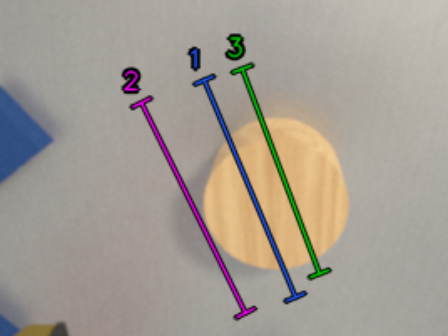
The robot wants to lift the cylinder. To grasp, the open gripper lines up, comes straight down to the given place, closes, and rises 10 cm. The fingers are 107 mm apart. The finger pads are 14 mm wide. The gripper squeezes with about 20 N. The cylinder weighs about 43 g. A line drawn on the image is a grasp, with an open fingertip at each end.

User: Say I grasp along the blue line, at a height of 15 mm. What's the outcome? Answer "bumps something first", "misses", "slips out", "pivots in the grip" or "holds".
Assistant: holds
